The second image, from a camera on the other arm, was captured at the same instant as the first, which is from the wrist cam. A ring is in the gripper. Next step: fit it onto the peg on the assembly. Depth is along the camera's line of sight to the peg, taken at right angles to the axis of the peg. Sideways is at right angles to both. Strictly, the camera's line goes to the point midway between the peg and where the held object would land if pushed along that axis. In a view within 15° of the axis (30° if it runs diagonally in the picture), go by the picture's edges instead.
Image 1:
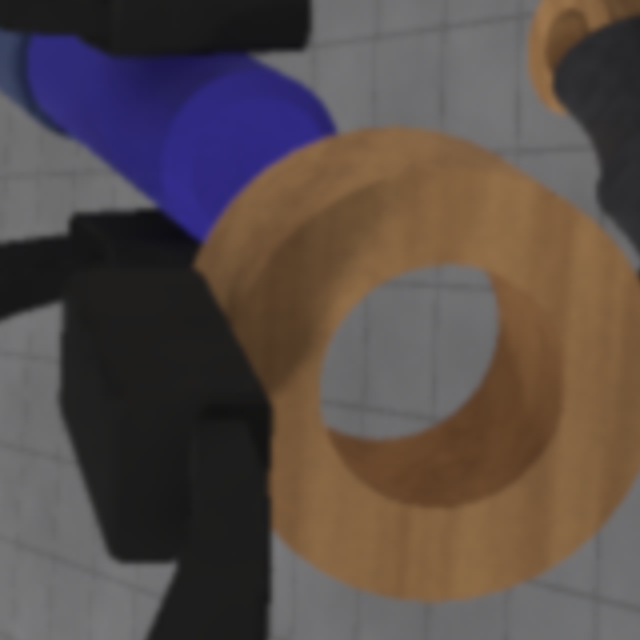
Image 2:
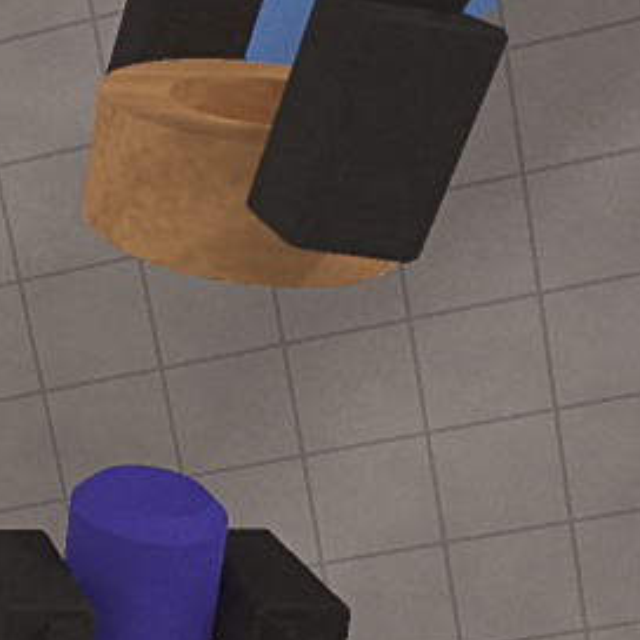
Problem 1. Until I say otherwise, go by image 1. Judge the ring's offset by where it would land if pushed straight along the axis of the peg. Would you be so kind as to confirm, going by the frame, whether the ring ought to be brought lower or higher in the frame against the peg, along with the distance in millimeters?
Higher, 4.5 mm
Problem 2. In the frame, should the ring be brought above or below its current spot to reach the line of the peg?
Above
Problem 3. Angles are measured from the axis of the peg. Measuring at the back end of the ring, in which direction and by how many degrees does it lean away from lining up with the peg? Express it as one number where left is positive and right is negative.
+6°
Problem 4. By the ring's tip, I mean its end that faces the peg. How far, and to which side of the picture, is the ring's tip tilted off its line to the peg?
6° to the right
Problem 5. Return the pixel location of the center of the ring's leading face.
[384, 327]
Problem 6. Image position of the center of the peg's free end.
[259, 167]
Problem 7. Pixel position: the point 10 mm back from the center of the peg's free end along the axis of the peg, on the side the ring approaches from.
[304, 197]
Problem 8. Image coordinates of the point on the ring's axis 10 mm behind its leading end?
[430, 374]
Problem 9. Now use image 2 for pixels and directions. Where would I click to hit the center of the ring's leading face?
[236, 226]
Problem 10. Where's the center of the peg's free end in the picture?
[150, 490]
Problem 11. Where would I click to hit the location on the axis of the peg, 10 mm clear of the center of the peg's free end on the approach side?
[161, 401]
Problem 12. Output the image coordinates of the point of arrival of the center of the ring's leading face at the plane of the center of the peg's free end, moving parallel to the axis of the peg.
[198, 496]
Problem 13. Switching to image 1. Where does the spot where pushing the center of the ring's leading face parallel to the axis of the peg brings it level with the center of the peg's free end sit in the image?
[242, 221]
